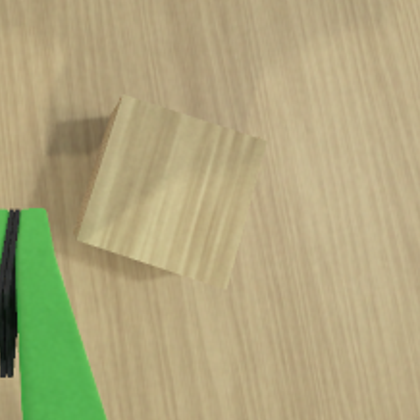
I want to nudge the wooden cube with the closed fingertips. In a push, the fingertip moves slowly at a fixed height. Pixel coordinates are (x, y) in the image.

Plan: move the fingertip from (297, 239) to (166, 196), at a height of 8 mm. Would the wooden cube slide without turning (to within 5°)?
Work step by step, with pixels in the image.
In the image, it goes mostly left.
The center of mass is at (160, 191). Projected to the push's height, it's at (154, 191).
The push's line passes through the center of mass.
Pushing left, through the center of mass, slides it with almost no turn.
Answer: Yes.
